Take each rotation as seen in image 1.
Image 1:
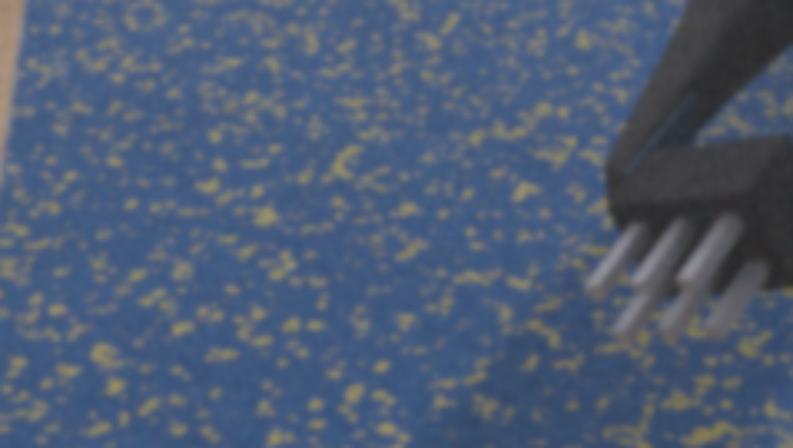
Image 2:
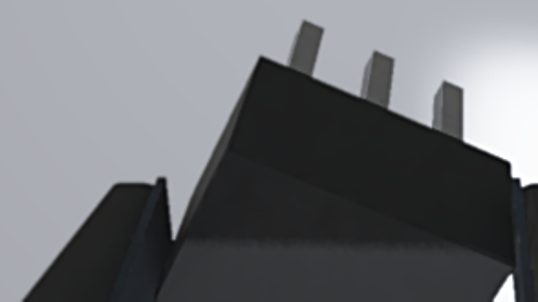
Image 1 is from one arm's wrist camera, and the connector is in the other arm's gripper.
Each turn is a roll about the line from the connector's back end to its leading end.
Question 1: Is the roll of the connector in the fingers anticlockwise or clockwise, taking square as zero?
anticlockwise
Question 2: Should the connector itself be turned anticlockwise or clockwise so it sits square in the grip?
clockwise
